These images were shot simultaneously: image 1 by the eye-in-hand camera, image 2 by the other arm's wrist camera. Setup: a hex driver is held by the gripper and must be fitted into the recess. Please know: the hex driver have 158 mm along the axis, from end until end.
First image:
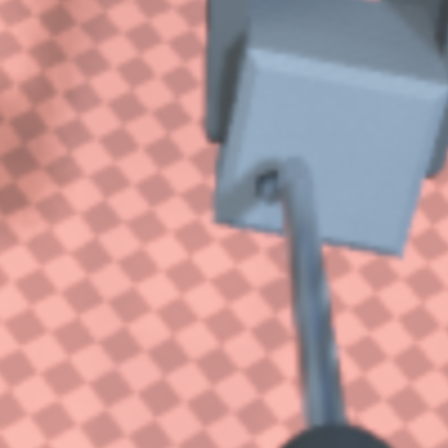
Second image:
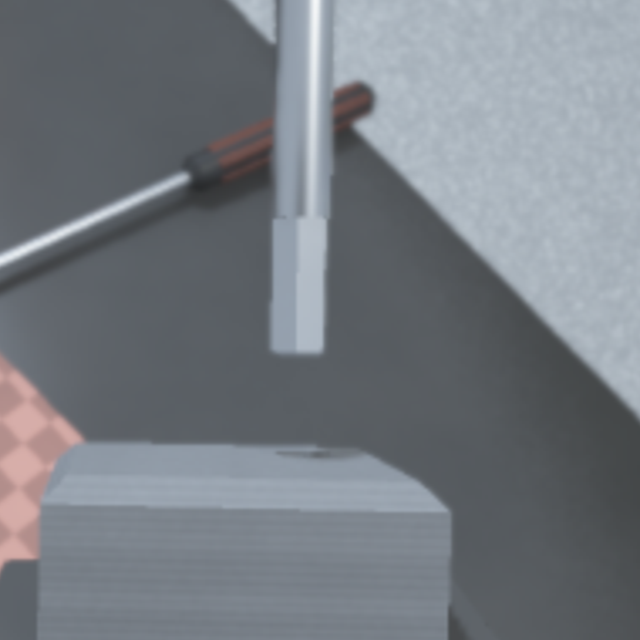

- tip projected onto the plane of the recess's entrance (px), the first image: [293, 149]
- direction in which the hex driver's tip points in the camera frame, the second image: [0.00, 1.00, 0.10]

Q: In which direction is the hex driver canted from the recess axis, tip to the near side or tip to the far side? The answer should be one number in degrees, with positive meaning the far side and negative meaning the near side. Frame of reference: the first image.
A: 2
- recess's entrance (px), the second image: [304, 454]

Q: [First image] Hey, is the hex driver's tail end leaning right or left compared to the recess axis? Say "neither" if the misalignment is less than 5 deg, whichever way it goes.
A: neither

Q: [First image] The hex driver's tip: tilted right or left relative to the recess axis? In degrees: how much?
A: left, 1 deg
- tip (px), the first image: [294, 170]
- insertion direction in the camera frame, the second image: [-0.02, 1.00, 0.06]

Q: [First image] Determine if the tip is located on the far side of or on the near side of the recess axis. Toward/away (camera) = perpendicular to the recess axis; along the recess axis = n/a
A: near side

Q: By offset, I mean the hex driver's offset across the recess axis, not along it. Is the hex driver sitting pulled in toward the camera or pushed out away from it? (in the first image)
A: Pulled in toward the camera, 5.1 mm.
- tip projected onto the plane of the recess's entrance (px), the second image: [294, 462]
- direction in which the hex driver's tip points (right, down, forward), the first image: [0.05, -0.53, 0.85]

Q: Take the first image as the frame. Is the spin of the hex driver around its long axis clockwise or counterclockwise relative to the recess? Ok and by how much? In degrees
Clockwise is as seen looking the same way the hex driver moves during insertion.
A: Unclear from this view: somewhere between 24 deg clockwise and 11 deg counterclockwise. A closer look or another angle would help.
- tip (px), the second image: [297, 353]
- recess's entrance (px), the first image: [271, 187]
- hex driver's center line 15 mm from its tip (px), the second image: [301, 150]
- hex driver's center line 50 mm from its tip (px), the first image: [312, 318]

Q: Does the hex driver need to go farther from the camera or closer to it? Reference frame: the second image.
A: Farther from the camera, by 5.9 mm.

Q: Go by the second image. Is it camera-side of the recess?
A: Yes.

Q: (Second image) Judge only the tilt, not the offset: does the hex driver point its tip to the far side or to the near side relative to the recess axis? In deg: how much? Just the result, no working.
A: far side, 2 deg
